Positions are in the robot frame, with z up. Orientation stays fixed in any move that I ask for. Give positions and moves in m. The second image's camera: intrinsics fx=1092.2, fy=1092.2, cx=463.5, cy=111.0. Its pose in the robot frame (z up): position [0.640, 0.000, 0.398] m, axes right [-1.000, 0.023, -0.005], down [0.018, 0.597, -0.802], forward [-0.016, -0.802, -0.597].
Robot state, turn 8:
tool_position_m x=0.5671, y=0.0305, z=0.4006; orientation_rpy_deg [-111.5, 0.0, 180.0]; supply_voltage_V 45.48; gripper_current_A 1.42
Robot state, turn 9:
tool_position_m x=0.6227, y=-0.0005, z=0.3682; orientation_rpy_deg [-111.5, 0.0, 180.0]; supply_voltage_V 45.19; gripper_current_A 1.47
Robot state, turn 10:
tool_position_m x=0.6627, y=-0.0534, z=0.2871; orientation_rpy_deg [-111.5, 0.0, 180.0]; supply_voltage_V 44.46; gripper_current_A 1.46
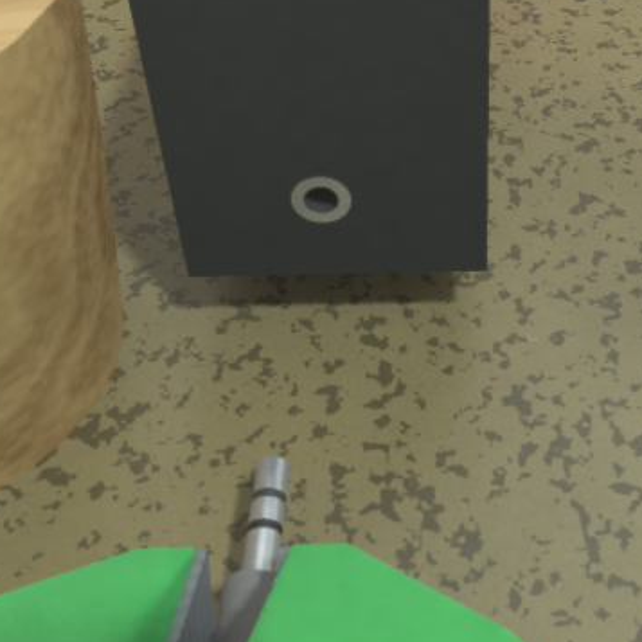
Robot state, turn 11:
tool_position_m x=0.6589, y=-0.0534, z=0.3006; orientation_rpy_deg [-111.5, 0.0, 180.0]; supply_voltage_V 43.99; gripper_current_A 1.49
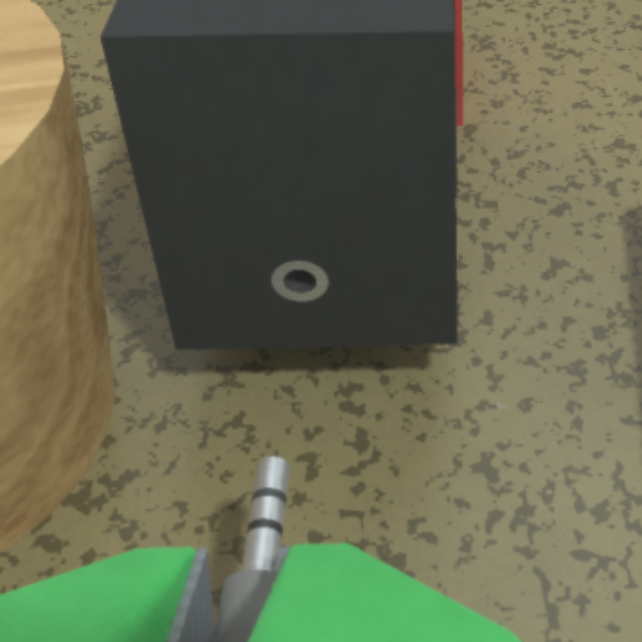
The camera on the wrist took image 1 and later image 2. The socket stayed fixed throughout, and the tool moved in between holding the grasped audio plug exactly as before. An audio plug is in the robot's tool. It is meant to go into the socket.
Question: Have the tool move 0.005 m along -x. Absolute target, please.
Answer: x=0.6539, y=-0.0534, z=0.3006

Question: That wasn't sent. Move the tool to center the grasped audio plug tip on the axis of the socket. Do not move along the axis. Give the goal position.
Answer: x=0.6587, y=-0.0534, z=0.3006

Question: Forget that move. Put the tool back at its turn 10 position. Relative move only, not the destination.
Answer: x=0.0038, y=0.0000, z=-0.0135

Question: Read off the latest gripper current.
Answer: 1.49 A
